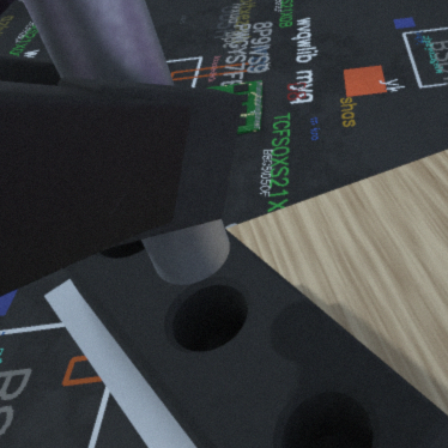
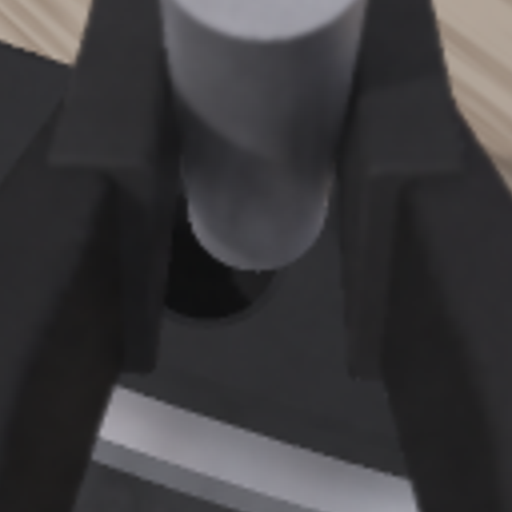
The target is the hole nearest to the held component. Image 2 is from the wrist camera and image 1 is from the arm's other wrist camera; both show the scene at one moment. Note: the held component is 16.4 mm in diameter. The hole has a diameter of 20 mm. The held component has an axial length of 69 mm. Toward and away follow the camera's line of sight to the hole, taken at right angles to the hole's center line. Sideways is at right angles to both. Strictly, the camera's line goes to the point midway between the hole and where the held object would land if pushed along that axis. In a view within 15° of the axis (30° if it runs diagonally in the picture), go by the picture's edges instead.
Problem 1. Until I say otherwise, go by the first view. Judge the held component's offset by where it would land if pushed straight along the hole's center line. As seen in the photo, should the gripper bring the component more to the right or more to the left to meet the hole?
It should bring it more to the left.
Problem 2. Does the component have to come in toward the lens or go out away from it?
out
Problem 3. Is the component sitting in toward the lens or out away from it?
in
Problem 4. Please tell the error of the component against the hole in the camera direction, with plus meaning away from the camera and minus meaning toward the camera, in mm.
-6.9 mm
